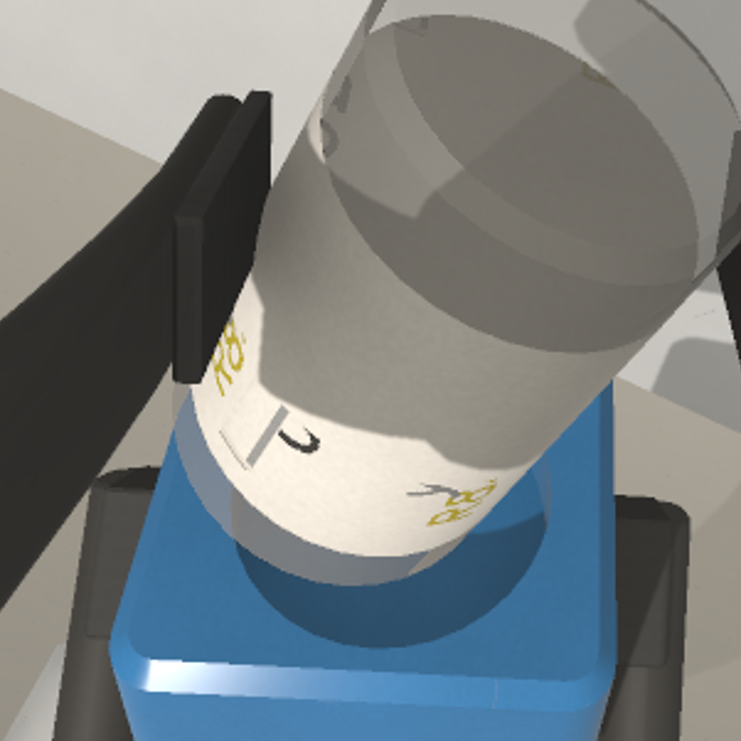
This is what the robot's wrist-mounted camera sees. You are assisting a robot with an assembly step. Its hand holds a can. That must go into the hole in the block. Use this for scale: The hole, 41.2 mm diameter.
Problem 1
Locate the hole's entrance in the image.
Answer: [394, 484]
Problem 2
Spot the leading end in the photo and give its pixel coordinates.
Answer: [338, 420]
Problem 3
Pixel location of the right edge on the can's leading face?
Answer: [475, 438]
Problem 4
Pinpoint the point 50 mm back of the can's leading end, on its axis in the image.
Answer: [521, 166]
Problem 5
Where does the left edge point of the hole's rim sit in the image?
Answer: [231, 497]
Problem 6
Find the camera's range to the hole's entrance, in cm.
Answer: 17.3 cm
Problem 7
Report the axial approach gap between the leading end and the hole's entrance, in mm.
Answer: 17.4 mm
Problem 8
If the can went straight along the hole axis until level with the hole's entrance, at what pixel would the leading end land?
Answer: [341, 498]
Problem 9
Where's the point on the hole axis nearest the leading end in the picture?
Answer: [396, 408]
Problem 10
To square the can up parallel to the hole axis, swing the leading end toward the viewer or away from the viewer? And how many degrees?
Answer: Toward, 4°
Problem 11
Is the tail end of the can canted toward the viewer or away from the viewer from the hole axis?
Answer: Toward
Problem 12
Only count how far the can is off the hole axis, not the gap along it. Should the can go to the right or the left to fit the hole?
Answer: It should go to the right.
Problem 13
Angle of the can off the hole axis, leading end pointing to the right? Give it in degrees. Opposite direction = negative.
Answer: -21
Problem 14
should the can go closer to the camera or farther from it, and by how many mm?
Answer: farther from the camera, 1.2 mm
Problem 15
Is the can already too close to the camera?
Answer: Yes
